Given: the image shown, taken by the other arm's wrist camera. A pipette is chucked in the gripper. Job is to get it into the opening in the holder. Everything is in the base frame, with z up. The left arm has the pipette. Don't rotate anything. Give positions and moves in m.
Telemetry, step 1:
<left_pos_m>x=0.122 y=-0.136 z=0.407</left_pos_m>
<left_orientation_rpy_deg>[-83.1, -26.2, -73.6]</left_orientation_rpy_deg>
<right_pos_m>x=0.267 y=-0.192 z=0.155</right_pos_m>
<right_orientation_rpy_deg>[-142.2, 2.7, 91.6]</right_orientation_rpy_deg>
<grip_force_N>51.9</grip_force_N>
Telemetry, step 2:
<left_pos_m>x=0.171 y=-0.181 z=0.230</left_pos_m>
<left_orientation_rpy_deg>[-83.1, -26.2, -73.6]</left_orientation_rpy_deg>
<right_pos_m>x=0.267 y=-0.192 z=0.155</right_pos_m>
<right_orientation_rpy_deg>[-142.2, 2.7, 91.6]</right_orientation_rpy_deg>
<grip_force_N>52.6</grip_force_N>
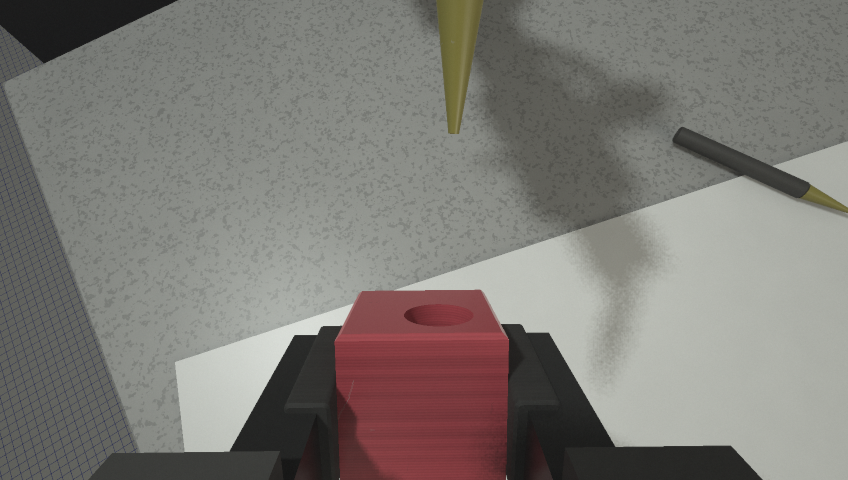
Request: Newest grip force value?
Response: 52.6 N
